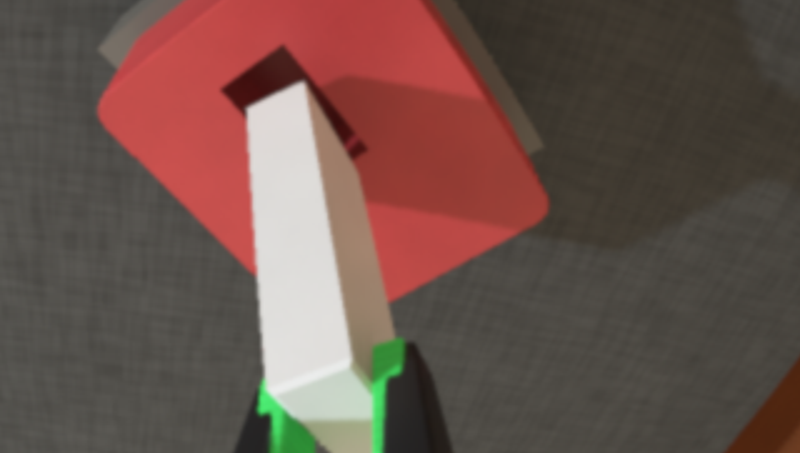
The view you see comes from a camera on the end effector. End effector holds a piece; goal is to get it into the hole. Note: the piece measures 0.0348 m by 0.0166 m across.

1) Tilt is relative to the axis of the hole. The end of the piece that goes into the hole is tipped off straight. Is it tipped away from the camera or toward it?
toward
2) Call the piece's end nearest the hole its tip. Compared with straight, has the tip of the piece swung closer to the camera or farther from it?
closer
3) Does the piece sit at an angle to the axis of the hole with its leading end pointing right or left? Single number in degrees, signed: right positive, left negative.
-5.7
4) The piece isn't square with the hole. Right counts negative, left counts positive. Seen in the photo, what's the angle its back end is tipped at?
-5.7°
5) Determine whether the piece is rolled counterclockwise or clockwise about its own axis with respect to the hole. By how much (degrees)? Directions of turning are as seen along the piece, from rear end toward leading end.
clockwise, 10.0 deg
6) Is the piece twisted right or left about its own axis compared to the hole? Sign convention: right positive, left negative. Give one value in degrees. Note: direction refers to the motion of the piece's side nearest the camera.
10.0
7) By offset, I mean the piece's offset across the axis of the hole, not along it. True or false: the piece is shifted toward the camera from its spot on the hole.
False
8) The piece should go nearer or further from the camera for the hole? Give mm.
Nearer, 4.5 mm.
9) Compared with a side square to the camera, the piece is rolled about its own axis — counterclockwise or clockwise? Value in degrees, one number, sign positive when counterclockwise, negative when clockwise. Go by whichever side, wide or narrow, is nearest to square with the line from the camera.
19.1
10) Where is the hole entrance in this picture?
(295, 119)
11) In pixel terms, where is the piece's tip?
(304, 139)
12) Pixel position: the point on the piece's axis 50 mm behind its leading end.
(324, 266)
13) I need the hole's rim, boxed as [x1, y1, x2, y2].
[219, 43, 369, 188]
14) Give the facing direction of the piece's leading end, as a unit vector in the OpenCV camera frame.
[-0.12, -0.81, 0.57]
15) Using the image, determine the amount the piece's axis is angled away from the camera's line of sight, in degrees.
35.4 deg
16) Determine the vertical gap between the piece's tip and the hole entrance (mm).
3.1 mm
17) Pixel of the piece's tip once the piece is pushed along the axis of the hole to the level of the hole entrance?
(304, 134)
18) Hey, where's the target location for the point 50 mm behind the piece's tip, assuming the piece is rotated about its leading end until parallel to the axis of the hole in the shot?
(303, 241)
